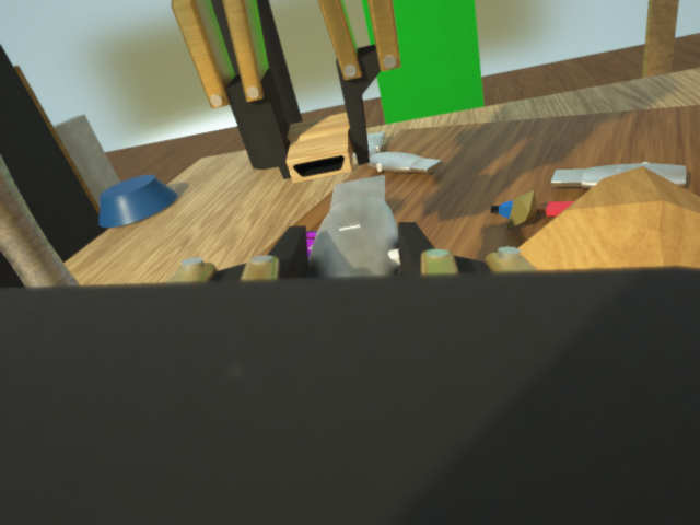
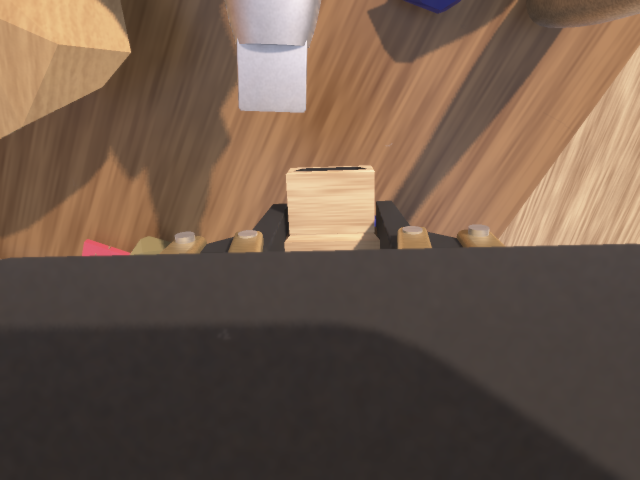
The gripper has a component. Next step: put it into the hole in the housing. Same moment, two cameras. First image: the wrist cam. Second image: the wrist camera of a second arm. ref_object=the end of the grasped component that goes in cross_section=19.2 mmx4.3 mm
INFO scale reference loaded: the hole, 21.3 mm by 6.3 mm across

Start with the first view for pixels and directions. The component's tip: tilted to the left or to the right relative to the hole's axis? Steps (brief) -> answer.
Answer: Tip at (360, 184)
50 mm back along its center line: (351, 270)
If it were straight, that would be at (363, 268)
The difference has a component of 11.7 px to the left
At about 3.47 px/mm, that's 11.7 / 3.47 = 3.4 mm
Its tail end leans asin(3.4 / 50) = 4° that way, so its tip points to the right
Answer: Right
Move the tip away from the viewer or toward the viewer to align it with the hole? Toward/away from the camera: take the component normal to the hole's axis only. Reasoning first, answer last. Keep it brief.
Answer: The first view: tip at (360, 184), hole at (319, 166)
The second view: tip at (273, 111), hole at (330, 169)
Let g be the gap along the axis, d the offset away from the first view's camera, and s the offset to the right in the first view
s ≈ 16.1 mm
In the first view it looks 4.3 mm out along the axis: 0.45 g + 0.89 d - 0.08 s = 4.3
In the second view it looks 17.0 mm out along the axis: 0.99 g + 0.14 d + 0.04 s = 17.0
Solving: g = 16.8 mm, d = -2.2 mm
Answer: Away
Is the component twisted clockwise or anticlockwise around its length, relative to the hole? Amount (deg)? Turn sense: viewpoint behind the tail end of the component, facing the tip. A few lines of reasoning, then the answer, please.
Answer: Across its tip, its midline runs from (338, 188) to (383, 179)
Matched to the hole, that would run from (337, 187) to (383, 180)
So it's rolled about 2° anticlockwise
Answer: Anticlockwise, 2°
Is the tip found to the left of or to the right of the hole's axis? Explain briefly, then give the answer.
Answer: Tip at (360, 184), hole at (319, 166)
Gap along the axis ≈ 16.8 mm
Pushed straight in, it lands at (359, 163)
Its miss has a component of 40.0 px to the right
Scale that way ≈ 2.49 px/mm
Offset = 40.0 / 2.49 = 16.1 mm
Answer: Right
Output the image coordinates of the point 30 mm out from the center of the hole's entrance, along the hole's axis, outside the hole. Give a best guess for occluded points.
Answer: (315, 205)
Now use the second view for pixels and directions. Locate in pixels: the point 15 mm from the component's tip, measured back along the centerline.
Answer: (272, 55)
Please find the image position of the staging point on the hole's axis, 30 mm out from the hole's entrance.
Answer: (326, 58)
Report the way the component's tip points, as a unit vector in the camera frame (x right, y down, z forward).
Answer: [-0.03, 0.95, 0.31]
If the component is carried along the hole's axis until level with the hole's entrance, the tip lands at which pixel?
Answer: (277, 169)
